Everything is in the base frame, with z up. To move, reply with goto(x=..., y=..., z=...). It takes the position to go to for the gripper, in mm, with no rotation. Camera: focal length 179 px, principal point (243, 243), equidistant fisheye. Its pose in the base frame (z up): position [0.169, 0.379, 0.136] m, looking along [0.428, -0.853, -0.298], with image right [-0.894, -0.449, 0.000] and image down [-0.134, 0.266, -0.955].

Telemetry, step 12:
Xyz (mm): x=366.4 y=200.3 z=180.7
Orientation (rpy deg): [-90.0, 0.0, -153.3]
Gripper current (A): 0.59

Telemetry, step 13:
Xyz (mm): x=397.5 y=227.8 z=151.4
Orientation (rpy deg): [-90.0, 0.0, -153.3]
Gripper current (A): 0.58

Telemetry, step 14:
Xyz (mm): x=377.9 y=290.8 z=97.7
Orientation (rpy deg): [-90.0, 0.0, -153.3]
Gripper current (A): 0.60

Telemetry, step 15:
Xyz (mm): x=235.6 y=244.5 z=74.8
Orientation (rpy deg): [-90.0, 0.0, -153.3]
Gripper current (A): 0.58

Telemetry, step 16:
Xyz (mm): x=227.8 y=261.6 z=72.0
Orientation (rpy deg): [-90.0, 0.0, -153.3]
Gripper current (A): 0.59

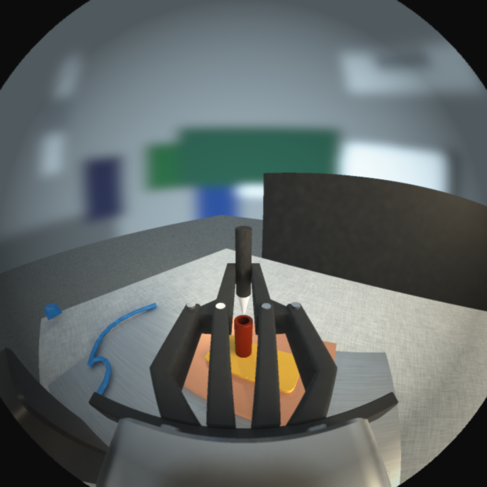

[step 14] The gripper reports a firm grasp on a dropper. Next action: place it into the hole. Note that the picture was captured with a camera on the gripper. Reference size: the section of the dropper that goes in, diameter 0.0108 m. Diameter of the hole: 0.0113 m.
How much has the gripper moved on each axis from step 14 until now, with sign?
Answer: x=-150.1 y=-29.2 z=-25.7
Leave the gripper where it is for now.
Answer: goto(x=227.8, y=261.6, z=72.0)
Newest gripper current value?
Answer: 0.59 A
